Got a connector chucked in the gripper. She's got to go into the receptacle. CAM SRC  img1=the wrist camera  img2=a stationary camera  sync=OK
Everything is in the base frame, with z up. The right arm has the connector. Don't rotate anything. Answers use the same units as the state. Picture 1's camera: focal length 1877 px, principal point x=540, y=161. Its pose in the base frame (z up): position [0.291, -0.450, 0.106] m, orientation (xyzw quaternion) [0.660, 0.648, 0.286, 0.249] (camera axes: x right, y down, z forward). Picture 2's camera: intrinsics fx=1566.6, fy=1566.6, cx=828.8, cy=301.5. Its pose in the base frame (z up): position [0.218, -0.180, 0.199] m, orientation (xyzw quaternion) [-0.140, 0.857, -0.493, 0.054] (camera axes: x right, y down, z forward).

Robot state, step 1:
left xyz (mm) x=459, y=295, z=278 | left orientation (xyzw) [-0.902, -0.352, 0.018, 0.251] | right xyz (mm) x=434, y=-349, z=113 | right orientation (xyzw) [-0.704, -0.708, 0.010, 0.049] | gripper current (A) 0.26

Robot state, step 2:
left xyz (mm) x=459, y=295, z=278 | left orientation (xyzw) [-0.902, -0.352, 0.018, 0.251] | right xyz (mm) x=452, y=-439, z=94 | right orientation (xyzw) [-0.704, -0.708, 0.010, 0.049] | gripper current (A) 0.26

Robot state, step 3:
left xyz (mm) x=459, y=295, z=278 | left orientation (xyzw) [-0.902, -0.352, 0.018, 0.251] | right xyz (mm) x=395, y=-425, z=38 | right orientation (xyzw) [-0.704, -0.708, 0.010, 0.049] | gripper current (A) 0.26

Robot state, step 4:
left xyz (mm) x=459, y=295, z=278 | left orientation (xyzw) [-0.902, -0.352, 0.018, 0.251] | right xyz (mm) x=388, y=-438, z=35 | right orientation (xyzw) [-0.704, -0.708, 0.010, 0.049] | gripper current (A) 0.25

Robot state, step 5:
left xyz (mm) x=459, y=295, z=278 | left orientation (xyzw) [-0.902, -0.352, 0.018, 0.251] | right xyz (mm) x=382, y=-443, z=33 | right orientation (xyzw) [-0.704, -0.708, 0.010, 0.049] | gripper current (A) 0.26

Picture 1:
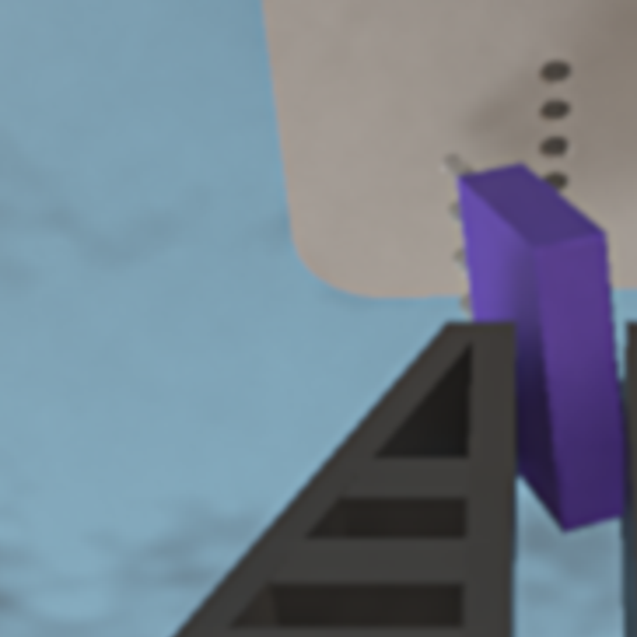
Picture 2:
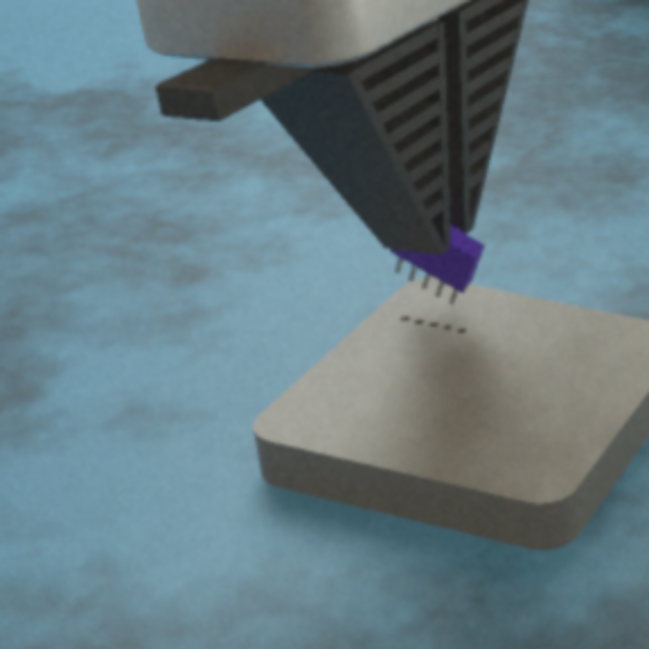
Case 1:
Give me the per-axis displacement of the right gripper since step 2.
x=-70, y=-4, z=-61

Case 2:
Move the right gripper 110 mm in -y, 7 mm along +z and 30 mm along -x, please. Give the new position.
x=352, y=-553, z=40
